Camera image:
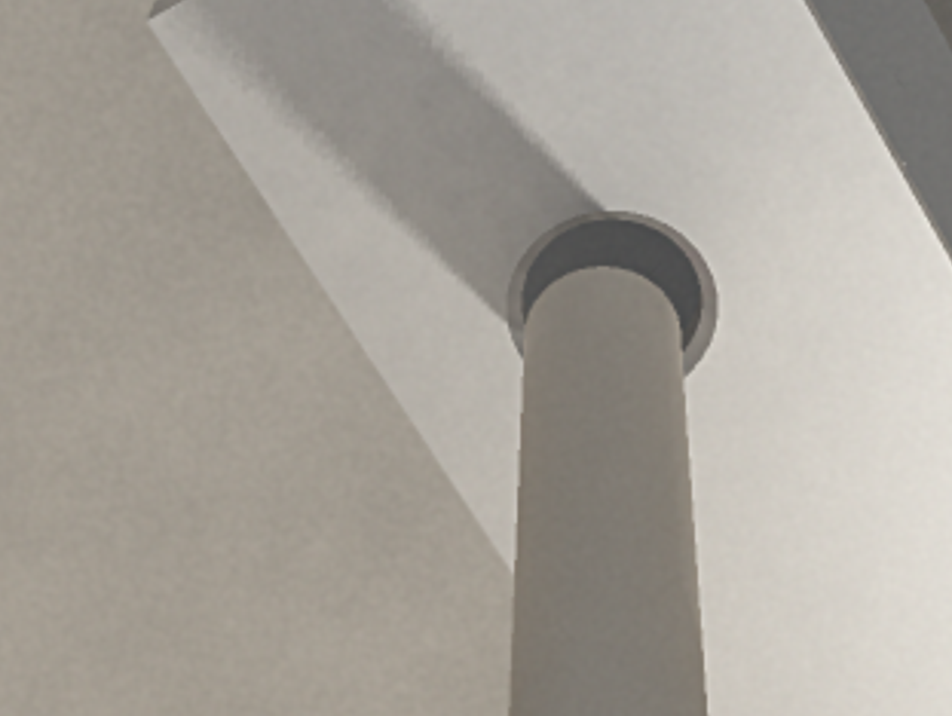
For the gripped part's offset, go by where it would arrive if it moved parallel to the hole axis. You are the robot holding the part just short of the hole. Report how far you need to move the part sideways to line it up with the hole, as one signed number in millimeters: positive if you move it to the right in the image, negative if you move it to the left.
+0.6 mm
